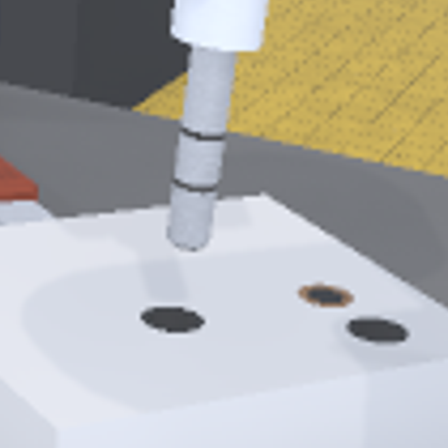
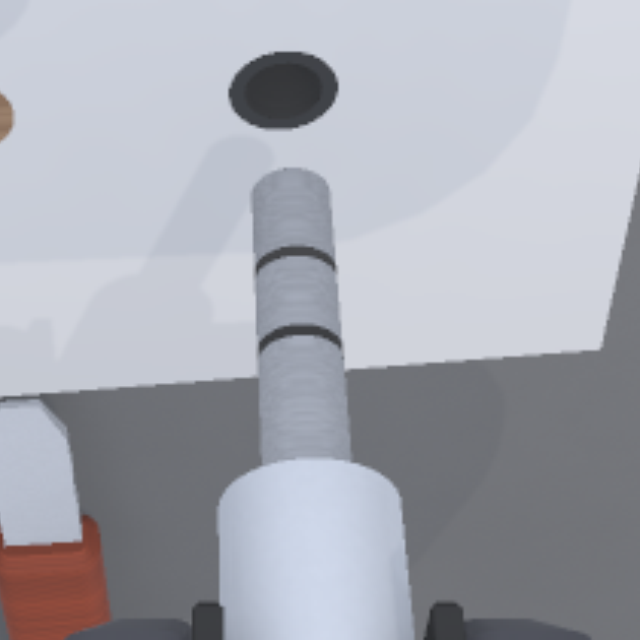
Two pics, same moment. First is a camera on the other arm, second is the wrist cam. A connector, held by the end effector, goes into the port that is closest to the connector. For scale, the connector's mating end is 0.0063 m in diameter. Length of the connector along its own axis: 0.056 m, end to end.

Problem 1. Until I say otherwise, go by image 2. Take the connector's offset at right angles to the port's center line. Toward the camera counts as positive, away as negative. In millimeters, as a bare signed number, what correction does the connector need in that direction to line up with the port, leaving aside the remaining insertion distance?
-1.1
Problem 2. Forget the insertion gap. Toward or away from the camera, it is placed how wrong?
Too much toward the camera
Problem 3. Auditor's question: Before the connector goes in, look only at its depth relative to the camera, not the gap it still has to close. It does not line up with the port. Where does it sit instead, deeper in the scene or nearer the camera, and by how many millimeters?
Nearer the camera, 1.1 mm
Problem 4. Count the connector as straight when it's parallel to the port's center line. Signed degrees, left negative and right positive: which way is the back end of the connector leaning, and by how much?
-3°
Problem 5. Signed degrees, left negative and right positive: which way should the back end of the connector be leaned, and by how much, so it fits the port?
+3°
